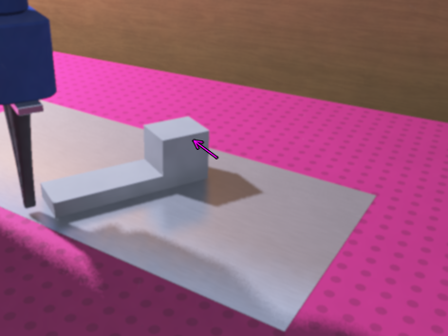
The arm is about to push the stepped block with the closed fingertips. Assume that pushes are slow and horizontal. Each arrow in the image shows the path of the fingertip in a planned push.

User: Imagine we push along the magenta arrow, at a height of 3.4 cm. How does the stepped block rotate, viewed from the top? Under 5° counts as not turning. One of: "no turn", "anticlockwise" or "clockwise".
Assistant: anticlockwise
